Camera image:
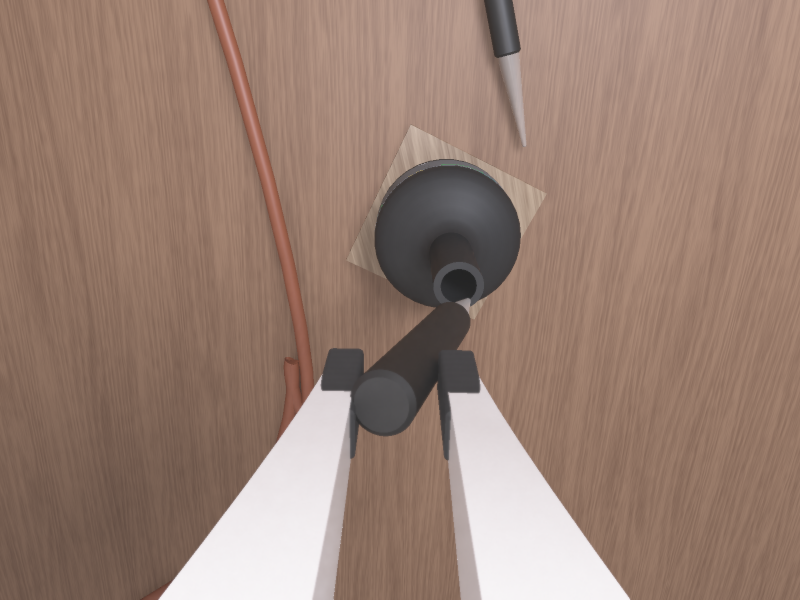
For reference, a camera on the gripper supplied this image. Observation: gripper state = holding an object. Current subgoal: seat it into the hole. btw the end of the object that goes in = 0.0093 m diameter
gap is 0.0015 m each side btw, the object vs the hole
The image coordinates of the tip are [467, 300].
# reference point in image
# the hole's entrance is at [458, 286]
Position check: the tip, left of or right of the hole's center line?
right

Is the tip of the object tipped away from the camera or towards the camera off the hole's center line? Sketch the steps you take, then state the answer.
Tip at [467, 300]
50 mm back along its center line: [444, 329]
If it were straight, that would be at [486, 368]
The difference has a component of 44.7 px towards the camera
At about 3.46 px/mm, that's 44.7 / 3.46 = 12.9 mm
Its back end leans asin(12.9 / 50) = 15° that way, so its tip points away from the camera
Answer: away

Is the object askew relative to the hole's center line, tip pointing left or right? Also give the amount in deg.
right, 9 deg

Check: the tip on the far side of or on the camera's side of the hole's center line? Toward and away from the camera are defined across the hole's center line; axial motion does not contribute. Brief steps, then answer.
Tip at [467, 300], hole at [458, 286]
Gap along the axis ≈ 1.9 mm
Pushed straight in, it lands at [467, 298]
Its miss has a component of 14.4 px away from the camera
Scale that way ≈ 2.74 px/mm
Offset = 14.4 / 2.74 = 5.3 mm
Answer: far side

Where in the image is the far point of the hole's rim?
[462, 302]

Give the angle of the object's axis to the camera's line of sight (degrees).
11 deg

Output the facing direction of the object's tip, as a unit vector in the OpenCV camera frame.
[0.23, -0.15, 0.96]
